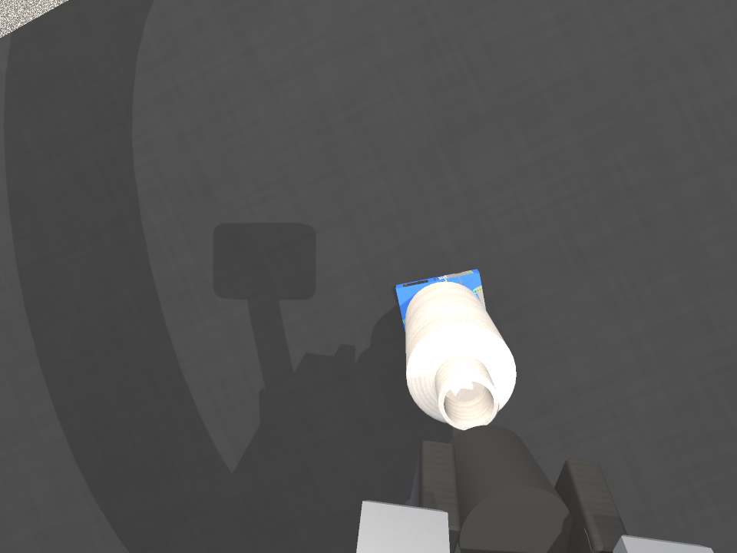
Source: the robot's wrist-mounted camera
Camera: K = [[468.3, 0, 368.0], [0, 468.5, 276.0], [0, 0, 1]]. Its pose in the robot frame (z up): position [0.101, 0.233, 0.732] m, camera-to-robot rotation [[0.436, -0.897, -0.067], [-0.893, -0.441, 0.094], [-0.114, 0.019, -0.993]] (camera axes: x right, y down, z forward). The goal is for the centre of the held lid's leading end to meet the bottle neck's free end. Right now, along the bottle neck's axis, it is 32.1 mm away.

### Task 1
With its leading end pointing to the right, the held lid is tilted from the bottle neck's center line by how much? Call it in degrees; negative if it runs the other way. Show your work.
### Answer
Leading end at (483, 466)
20 mm back along its center line: (512, 527)
If it were straight, that would be at (499, 526)
The difference has a component of 12.0 px to the right
At about 4.92 px/mm, that's 12.0 / 4.92 = 2.4 mm
Its back end leans asin(2.4 / 20) = 7° that way, so its leading end points to the left
=> -7
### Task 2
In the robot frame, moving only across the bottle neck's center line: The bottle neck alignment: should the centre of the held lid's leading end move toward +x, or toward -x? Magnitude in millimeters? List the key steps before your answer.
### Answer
Move to the right ≈ 0.8 mm, along [0.66, -0.75, 0.01]
Move further from the camera ≈ 0.2 mm, along [-0.73, -0.65, -0.20]
x: 0.8 × 0.66 + 0.2 × -0.73 = 0.4 mm
=> +x, 0.4 mm
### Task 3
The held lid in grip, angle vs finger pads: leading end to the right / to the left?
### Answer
Left
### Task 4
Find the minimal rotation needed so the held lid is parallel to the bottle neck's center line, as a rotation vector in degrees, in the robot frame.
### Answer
[-7, -2, -1]
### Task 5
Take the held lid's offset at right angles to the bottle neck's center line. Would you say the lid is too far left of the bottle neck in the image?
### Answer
Yes
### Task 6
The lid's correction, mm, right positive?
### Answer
0.8 mm
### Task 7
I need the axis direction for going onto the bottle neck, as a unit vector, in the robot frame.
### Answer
[0.16, 0.12, -0.98]
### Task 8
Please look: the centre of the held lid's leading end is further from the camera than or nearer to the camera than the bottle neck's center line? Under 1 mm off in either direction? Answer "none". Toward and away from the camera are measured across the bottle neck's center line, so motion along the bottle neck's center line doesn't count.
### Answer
none
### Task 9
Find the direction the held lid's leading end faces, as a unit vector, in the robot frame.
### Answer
[0.12, 0.25, -0.96]
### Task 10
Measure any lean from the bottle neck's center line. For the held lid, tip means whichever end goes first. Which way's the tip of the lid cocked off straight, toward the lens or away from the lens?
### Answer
Toward
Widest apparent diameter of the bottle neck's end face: 61 px
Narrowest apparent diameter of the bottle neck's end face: 55 px
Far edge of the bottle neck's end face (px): (476, 430)
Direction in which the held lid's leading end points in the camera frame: [-0.06, -0.23, 0.97]
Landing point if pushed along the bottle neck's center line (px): (466, 403)
